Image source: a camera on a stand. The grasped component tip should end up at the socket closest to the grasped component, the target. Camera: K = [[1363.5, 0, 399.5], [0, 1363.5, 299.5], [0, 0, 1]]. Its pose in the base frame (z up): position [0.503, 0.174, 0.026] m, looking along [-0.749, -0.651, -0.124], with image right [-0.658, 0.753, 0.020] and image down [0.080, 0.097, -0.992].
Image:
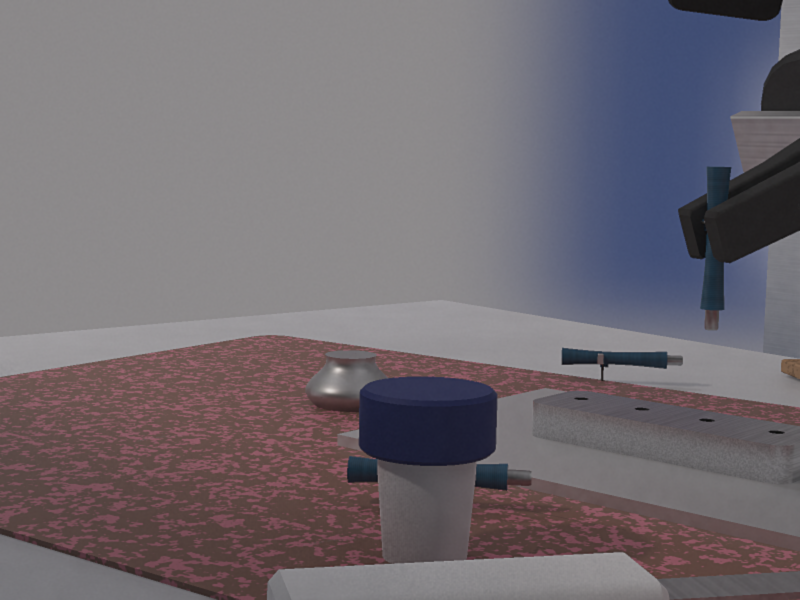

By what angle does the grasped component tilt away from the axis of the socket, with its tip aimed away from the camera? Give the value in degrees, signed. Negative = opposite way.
0

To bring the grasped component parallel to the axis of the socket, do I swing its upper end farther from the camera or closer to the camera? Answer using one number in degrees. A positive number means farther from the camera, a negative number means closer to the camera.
0

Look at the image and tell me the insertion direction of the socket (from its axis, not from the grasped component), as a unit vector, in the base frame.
[0.00, 0.00, -1.00]

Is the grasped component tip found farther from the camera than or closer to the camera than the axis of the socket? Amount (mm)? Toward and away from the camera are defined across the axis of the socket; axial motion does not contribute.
farther, 0.1 mm

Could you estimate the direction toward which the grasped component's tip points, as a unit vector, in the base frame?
[0.00, 0.00, -1.00]

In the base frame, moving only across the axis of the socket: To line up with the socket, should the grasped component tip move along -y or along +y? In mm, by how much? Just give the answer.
+y, 0.1 mm

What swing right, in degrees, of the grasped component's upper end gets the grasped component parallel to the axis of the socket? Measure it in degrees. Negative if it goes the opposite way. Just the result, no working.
0

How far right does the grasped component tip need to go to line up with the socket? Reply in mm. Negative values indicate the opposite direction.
0.0

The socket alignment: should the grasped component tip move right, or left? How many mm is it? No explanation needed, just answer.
0.0 mm

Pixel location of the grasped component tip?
(711, 329)

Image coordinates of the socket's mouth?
(706, 420)

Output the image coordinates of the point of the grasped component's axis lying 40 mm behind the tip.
(718, 183)

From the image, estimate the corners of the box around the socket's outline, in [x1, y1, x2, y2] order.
[699, 418, 714, 421]

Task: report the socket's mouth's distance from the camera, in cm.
38.9 cm

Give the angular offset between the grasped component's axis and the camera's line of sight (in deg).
82°

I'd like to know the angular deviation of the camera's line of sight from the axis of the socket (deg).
78°

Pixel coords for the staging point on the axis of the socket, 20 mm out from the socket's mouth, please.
(710, 348)

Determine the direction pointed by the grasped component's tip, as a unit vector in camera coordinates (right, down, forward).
[-0.02, 0.99, 0.12]

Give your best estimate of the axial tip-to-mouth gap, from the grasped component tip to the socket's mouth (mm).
25.3 mm

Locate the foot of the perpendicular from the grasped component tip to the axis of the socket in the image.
(711, 329)

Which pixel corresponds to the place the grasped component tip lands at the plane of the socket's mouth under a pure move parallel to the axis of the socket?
(706, 420)

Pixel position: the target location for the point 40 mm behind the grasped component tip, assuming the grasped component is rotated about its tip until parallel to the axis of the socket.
(718, 183)
